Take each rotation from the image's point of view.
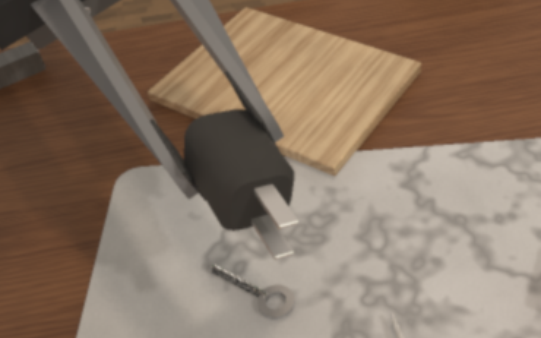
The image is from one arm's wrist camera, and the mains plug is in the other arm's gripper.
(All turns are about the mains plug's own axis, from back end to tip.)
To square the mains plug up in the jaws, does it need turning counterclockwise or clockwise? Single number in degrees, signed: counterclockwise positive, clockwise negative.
29
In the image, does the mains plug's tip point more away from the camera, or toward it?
Toward
